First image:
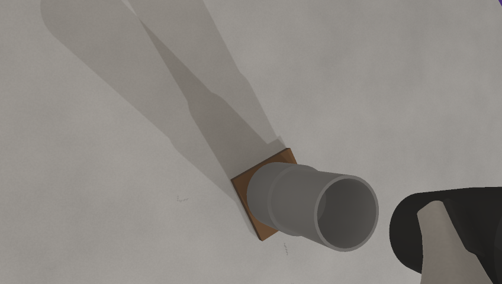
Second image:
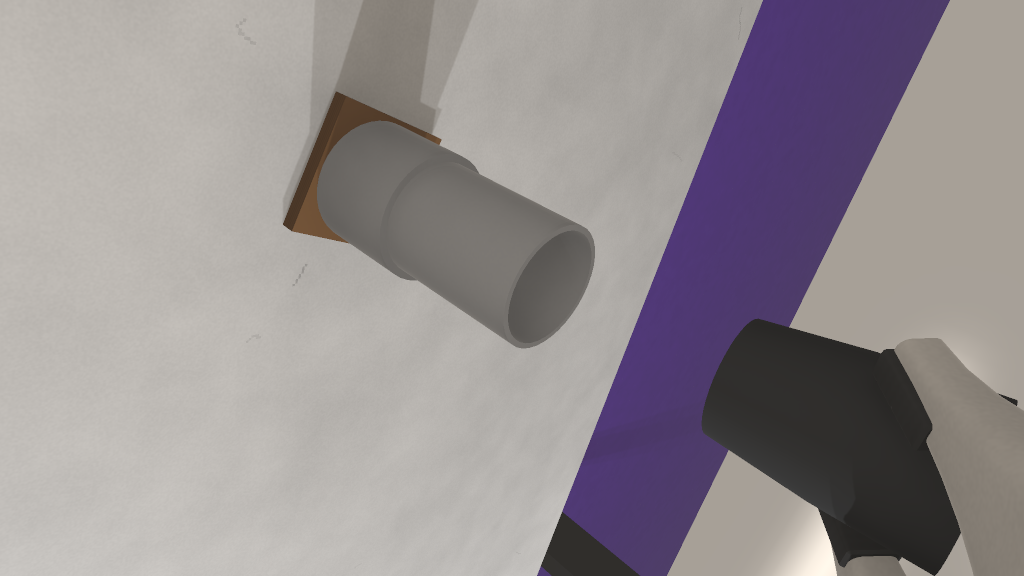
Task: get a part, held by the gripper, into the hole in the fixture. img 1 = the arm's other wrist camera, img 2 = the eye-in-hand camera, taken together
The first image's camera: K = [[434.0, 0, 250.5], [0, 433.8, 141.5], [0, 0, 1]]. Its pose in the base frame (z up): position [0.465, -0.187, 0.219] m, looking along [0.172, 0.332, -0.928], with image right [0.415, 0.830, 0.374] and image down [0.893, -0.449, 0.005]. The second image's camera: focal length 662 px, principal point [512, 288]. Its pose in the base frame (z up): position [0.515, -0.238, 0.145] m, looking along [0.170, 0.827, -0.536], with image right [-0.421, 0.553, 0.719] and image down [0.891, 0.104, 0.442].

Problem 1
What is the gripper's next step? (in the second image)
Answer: Tilt the part's tail end 5° down in the image, pivoting on its leading end. Move the part 2.9 mm down in the image and 3.2 mm farther from the camera. Then slide it straight in.
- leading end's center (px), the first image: [421, 231]
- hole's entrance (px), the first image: [347, 213]
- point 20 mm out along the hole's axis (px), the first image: [379, 222]
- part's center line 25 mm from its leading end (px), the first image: [491, 243]
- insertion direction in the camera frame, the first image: [-0.37, -0.01, 0.93]
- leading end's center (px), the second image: [733, 377]
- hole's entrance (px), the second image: [551, 288]
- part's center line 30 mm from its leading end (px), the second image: [909, 458]
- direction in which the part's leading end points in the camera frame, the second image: [-0.75, -0.35, 0.56]
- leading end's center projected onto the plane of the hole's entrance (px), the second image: [552, 273]
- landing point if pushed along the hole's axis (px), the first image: [339, 209]

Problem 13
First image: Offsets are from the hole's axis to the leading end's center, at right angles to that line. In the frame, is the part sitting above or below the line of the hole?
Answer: Above

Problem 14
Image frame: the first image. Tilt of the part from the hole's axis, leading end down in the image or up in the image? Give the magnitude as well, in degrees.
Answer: down, 4°

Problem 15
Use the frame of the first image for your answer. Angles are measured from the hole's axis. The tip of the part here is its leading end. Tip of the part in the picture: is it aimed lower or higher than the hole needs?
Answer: lower
